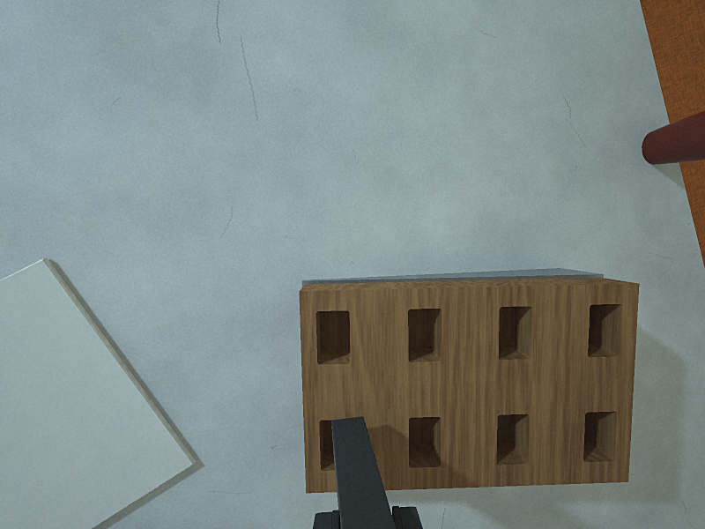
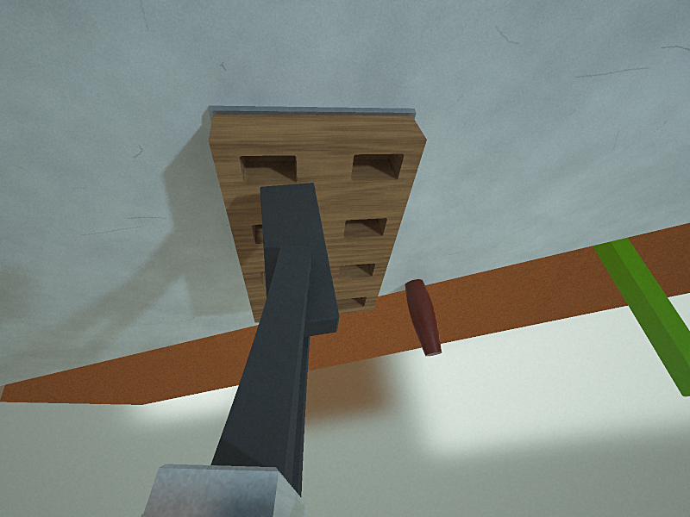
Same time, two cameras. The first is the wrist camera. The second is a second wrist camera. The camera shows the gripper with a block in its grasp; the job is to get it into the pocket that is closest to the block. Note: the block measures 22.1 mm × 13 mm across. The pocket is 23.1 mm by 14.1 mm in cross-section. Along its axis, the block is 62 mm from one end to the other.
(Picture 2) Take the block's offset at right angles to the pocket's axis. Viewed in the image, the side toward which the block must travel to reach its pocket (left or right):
Left
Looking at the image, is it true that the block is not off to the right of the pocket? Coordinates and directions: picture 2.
No
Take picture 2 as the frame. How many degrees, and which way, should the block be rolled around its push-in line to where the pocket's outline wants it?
2° clockwise.
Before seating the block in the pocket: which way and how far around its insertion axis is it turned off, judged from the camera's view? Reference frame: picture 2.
counterclockwise 2°
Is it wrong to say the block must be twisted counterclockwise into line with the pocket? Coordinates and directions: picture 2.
Yes
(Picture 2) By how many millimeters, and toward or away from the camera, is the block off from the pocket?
5.7 mm away from the camera.
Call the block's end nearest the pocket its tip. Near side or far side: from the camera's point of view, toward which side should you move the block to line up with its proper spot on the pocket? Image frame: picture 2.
Near side
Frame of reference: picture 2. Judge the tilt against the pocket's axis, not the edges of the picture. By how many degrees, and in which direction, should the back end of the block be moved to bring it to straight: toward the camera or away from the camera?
6°, toward the camera
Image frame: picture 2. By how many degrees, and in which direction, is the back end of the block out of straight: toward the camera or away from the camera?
6°, away from the camera
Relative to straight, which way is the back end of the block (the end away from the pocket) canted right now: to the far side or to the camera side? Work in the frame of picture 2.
Far side
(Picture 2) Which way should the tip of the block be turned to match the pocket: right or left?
Right
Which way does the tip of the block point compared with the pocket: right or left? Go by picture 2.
Left
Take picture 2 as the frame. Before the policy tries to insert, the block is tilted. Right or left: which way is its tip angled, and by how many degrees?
Left, 2 degrees
